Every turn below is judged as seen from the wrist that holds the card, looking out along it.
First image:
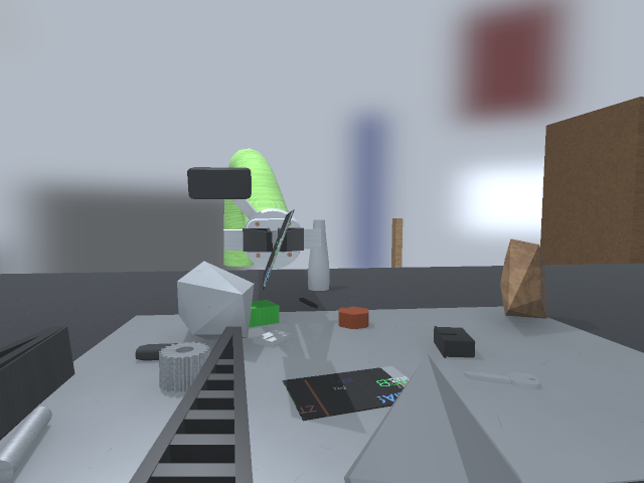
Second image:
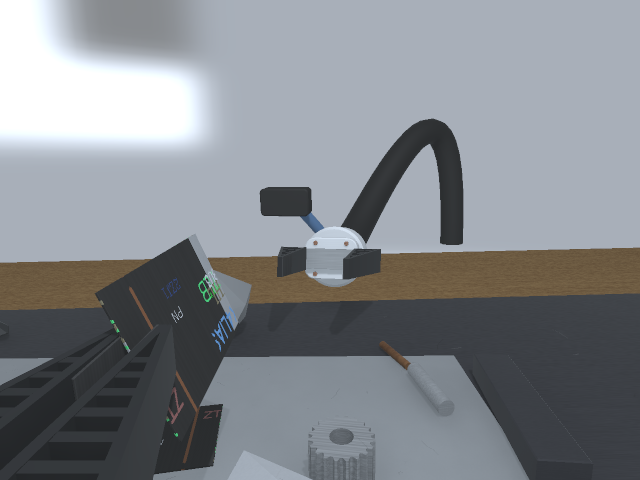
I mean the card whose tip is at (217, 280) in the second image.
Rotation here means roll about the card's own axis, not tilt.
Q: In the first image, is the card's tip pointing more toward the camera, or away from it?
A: toward
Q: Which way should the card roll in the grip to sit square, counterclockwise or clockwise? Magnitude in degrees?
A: clockwise, 22°
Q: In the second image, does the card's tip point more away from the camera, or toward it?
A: away
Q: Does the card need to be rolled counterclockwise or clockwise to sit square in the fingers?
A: clockwise
